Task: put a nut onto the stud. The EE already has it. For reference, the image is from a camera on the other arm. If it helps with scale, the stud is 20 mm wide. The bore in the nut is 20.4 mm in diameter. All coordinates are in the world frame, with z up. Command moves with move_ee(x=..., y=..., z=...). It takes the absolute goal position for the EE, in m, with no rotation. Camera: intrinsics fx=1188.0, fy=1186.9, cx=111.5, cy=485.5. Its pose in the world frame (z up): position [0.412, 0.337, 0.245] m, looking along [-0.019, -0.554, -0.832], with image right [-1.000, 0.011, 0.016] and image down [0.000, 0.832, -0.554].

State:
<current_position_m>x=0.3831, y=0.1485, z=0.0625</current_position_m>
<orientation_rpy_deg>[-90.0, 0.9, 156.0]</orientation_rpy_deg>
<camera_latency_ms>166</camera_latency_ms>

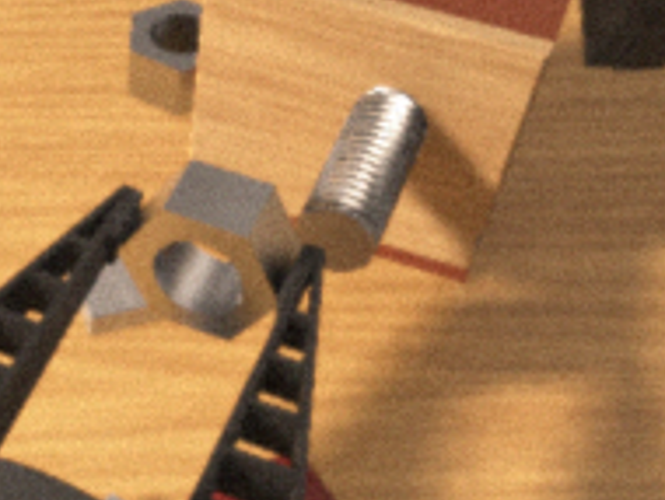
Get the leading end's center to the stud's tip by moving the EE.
move_ee(x=0.3572, y=0.1440, z=0.0535)
